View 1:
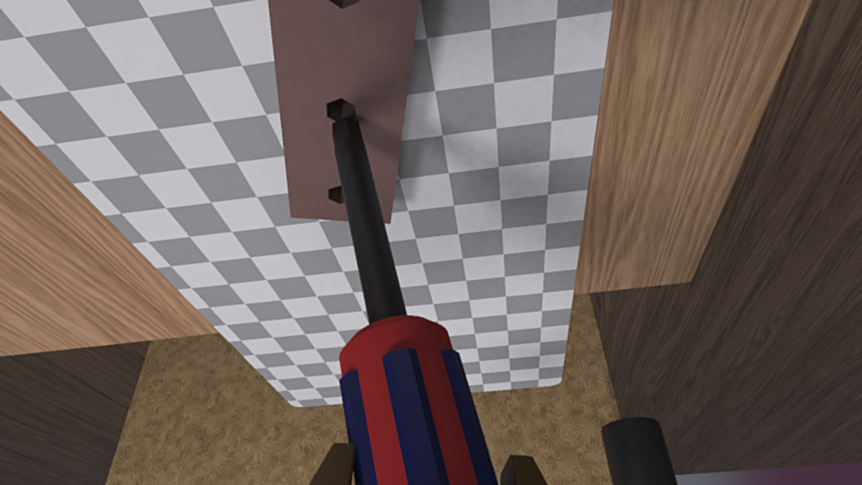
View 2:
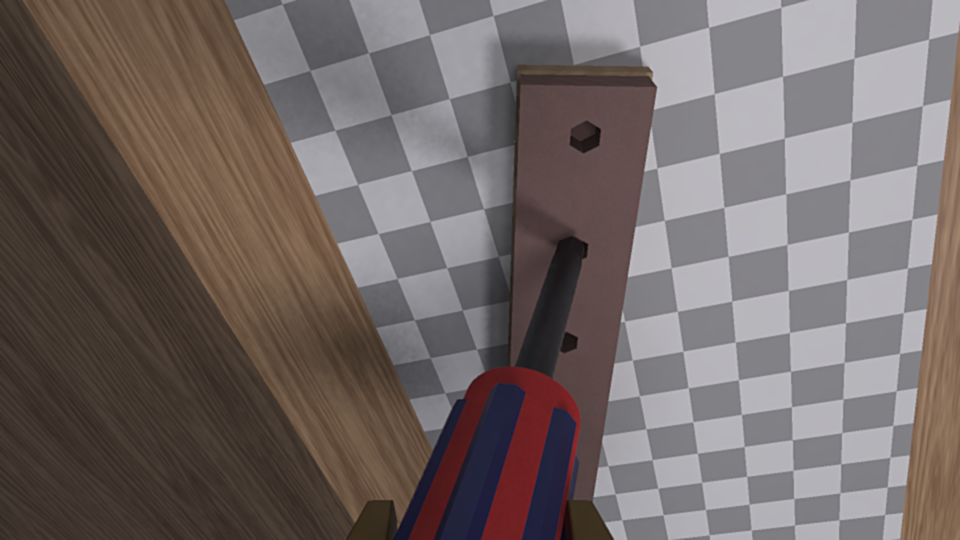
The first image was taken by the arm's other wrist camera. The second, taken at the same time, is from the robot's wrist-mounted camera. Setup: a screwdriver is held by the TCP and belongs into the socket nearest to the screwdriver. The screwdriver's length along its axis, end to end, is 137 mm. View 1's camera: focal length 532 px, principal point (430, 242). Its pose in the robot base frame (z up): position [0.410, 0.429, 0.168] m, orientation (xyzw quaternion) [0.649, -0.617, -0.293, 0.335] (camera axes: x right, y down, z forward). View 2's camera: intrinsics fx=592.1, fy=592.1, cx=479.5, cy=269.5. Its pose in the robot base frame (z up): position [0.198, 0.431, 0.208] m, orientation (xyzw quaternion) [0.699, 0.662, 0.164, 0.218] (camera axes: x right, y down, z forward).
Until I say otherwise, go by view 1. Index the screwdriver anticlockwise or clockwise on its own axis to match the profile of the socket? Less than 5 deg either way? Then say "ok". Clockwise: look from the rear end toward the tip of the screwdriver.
ok
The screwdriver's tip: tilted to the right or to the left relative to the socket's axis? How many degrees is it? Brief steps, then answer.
Tip at (345, 127)
50 mm back along its center line: (373, 252)
If it were straight, that would be at (332, 253)
The difference has a component of 40.2 px to the right
At about 3.81 px/mm, that's 40.2 / 3.81 = 10.6 mm
Its rear end leans asin(10.6 / 50) = 12° that way, so its tip points to the left
Final answer: left, 12 deg
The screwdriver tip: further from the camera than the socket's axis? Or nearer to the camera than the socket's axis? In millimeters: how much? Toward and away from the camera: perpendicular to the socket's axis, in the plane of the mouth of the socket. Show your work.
View 1: tip at (345, 127), socket at (341, 111)
View 2: tip at (571, 247), socket at (574, 250)
Let g be the gap along the axis, d the offset away from view 1's camera, and s the offset to the right in view 1
s ≈ 1.8 mm
In view 1 it looks 4.7 mm out along the axis: 0.63 g + 0.77 d - 0.01 s = 4.7
In view 2 it looks -1.0 mm out along the axis: 0.5 g - 0.83 d - 0.24 s = -1.0
Solving: g = 3.8 mm, d = 3.0 mm
Final answer: further, 3.0 mm
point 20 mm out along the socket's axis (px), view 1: (336, 155)
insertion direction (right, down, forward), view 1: [-0.03, -0.80, 0.60]
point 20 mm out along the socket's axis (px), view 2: (579, 282)
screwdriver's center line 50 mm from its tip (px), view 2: (544, 337)
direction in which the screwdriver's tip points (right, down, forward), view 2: [0.27, -0.50, 0.82]
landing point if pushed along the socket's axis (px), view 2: (570, 242)
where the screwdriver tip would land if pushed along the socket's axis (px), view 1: (345, 119)
